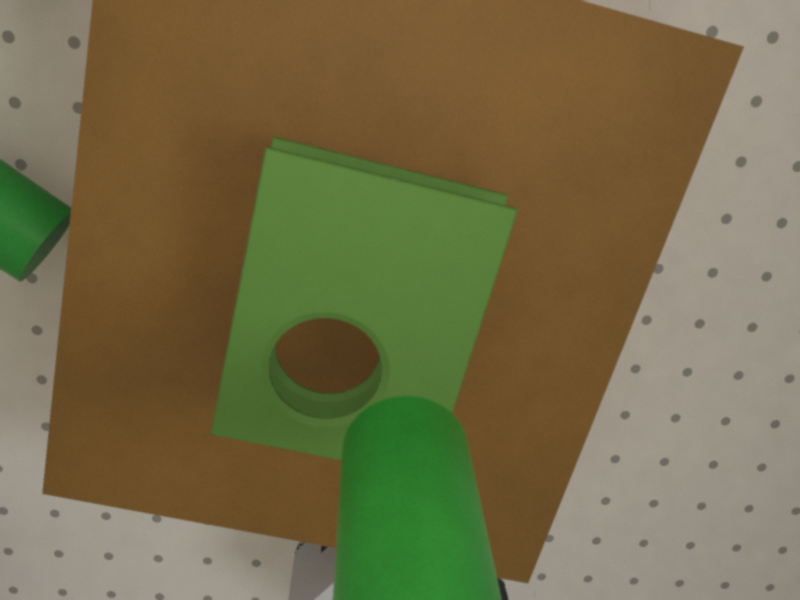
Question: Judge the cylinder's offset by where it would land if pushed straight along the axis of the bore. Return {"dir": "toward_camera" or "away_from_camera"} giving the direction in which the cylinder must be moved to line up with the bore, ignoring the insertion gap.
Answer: {"dir": "toward_camera"}

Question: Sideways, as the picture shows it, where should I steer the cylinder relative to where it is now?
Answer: Further left

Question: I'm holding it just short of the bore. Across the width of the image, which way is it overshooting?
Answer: To the right.

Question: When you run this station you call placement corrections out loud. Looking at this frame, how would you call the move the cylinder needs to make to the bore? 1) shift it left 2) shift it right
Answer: 1
